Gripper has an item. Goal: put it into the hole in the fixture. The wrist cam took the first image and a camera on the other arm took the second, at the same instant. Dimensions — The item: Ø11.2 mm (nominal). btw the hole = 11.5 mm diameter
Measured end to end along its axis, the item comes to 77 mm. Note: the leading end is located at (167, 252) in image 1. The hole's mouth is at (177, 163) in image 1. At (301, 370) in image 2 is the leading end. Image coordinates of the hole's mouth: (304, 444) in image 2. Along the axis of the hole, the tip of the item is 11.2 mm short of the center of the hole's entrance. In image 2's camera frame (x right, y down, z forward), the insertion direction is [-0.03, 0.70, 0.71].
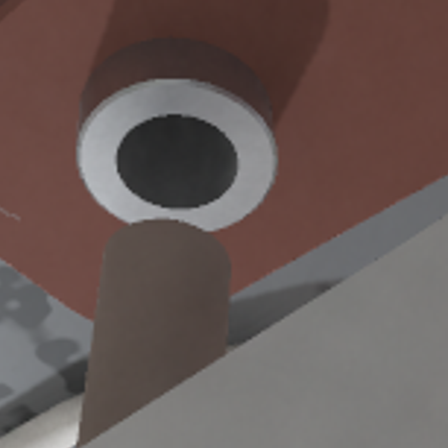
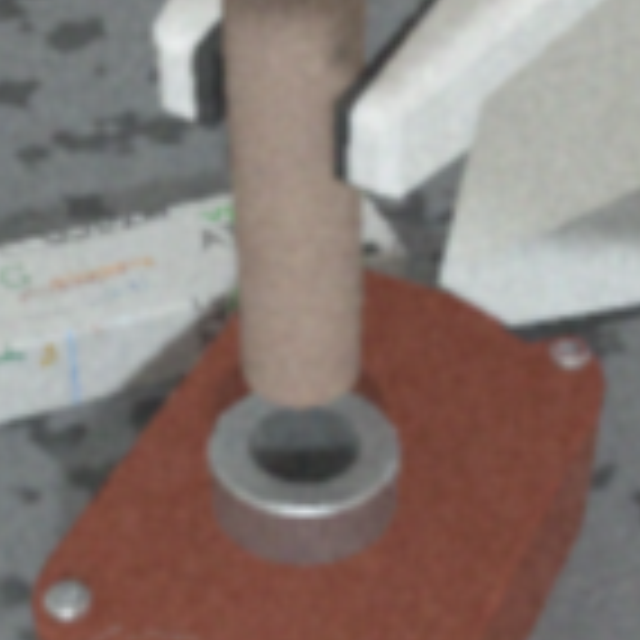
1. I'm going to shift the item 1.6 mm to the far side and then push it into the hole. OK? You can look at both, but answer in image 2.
Not yet. Swing the item's tail end 7° to the far side, pivoting on its leading end. Then make that move, and guide it straight in.
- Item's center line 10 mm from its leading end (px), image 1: (159, 341)
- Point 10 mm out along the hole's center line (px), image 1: (178, 232)
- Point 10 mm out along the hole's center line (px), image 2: (305, 368)
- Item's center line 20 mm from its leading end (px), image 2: (298, 216)
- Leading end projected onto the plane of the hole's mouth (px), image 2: (301, 455)
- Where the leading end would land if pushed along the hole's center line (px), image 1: (167, 174)
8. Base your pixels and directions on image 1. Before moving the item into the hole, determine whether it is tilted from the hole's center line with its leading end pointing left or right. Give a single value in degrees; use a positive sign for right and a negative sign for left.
4
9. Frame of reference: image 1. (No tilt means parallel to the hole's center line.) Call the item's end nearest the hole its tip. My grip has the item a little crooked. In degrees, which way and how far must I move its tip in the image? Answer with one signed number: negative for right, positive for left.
4°
